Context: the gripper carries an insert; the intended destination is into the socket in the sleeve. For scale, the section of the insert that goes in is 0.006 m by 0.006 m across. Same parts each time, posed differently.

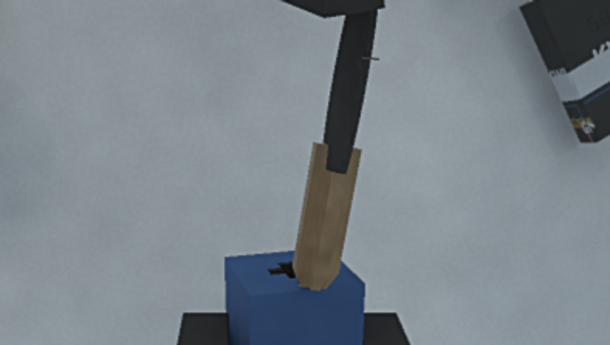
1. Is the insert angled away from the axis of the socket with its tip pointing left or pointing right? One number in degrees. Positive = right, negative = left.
-8.7

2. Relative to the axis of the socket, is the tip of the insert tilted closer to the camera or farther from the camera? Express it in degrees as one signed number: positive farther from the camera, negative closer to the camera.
-7.7

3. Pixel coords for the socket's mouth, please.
(291, 269)

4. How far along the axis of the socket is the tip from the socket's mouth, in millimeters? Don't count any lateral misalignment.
0.5 mm

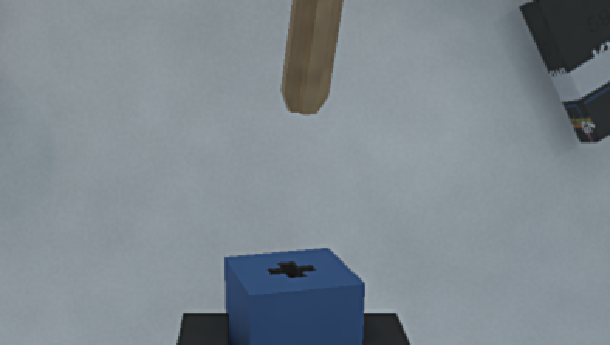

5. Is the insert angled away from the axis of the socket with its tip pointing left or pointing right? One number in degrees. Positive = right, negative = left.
-7.3

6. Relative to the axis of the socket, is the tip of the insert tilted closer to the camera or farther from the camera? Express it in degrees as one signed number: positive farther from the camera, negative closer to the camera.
-2.0

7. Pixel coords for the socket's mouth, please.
(291, 269)

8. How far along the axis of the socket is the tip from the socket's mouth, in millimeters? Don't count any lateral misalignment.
22.2 mm

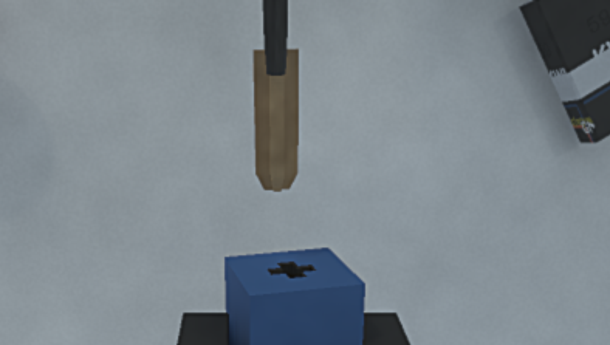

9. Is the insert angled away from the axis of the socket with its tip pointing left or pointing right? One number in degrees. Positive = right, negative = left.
0.7

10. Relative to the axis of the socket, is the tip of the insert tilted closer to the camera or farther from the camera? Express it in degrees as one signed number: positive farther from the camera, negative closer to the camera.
-2.4

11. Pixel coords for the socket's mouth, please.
(291, 269)

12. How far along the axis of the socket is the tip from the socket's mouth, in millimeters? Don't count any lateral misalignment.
10.8 mm

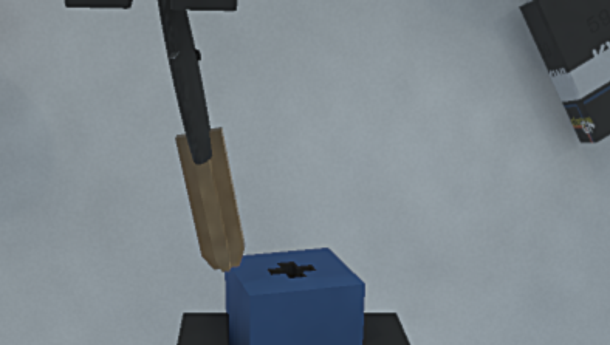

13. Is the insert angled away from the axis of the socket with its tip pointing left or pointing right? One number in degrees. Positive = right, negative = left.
9.7

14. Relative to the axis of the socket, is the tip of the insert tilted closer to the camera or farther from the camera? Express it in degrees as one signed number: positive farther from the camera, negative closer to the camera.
2.4

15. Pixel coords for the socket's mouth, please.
(291, 269)

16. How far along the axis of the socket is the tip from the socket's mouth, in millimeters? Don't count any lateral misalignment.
2.3 mm

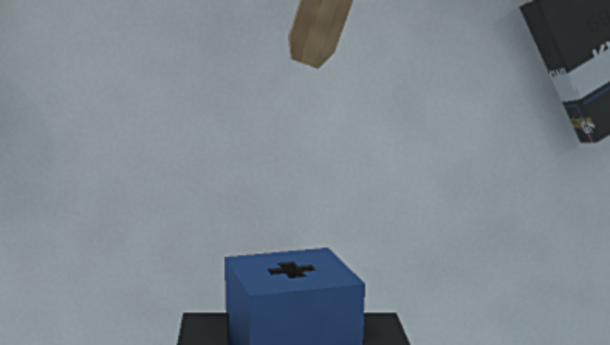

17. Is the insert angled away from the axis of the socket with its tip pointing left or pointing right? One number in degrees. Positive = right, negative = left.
-19.2

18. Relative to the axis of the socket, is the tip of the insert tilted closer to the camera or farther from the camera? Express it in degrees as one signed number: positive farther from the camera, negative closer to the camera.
-8.5

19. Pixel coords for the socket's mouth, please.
(291, 269)

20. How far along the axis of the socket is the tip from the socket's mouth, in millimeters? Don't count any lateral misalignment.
28.3 mm

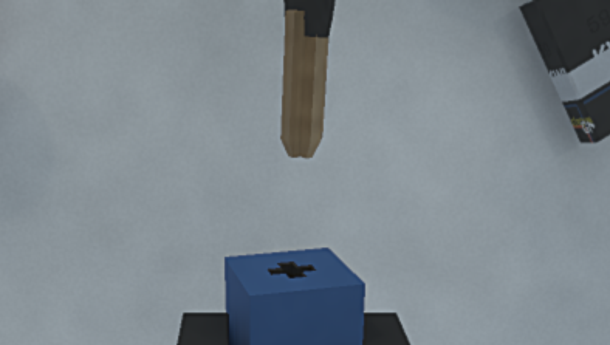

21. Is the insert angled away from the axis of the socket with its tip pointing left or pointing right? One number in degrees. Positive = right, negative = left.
-1.9

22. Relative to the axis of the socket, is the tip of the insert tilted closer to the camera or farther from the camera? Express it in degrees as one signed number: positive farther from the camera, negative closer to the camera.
-0.6

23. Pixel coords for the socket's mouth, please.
(291, 269)

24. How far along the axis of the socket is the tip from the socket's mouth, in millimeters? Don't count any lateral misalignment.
15.5 mm

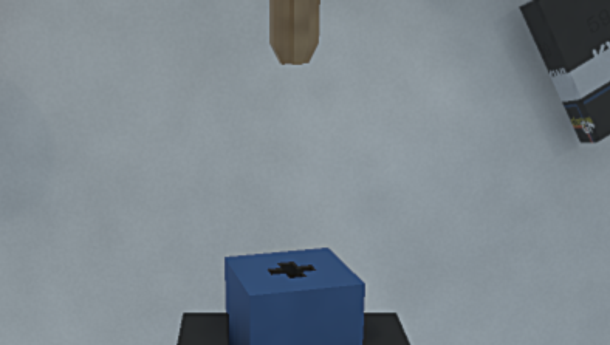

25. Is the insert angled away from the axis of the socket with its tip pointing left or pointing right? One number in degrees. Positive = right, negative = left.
0.0

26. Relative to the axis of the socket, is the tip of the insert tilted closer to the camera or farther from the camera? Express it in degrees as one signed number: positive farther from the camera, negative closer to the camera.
0.0

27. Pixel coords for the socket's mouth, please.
(291, 269)

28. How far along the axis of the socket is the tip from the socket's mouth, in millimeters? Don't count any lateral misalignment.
28.1 mm

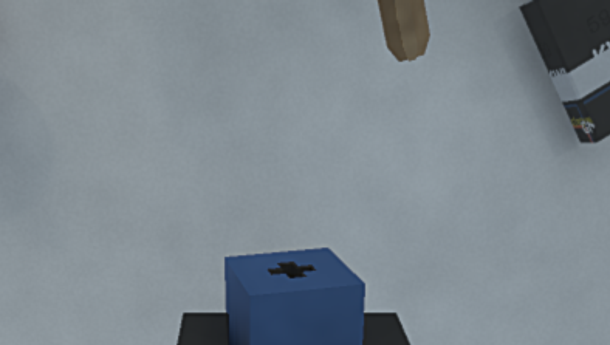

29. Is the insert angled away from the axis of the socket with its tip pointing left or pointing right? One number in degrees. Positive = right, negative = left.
15.3

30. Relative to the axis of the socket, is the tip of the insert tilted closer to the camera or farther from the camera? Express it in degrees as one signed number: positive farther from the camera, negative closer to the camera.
6.2

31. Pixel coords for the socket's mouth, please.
(291, 269)

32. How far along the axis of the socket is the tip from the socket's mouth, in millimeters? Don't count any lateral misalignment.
27.1 mm
